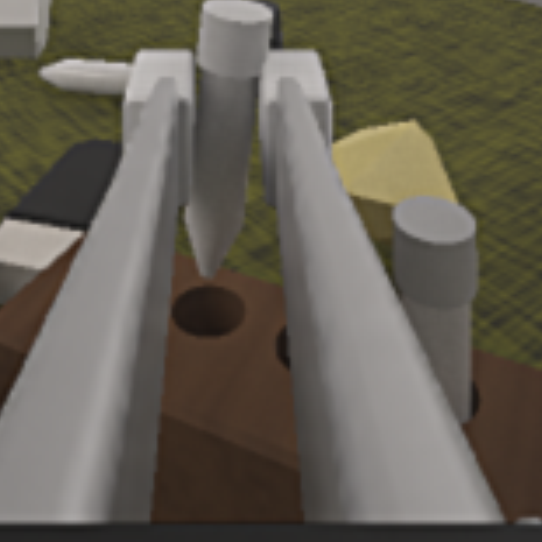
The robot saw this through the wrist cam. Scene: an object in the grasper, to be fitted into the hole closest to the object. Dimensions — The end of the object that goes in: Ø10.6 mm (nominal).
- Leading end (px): (207, 273)
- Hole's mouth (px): (208, 310)
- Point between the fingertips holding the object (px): (227, 97)
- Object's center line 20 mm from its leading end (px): (220, 160)
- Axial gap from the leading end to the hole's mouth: 7.1 mm
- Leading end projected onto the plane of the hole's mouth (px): (207, 313)
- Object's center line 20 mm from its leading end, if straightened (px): (207, 158)
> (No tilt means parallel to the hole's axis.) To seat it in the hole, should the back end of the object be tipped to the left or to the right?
left
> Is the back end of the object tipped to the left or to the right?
right
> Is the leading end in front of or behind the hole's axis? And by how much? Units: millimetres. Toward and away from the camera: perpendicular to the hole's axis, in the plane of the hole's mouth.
In front, 0.8 mm
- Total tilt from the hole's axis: 7 deg
